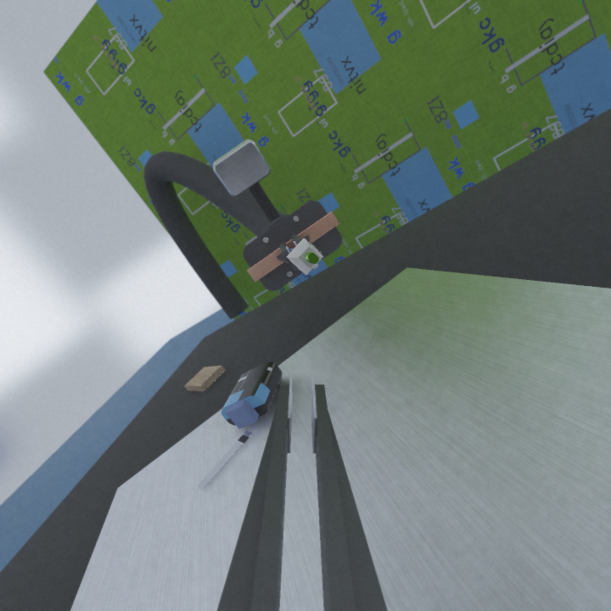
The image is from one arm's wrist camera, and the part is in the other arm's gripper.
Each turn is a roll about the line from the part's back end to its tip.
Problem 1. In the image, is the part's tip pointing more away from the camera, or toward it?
Toward

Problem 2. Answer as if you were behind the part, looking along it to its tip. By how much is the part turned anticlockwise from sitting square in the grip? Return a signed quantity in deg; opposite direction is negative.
-12

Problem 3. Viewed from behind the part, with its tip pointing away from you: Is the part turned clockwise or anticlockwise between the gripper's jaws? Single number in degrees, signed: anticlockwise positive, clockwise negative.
-12

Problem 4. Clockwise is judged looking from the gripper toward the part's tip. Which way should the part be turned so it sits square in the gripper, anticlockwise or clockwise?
Anticlockwise

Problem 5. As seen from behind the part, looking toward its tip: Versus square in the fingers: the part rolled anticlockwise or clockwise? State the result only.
Clockwise
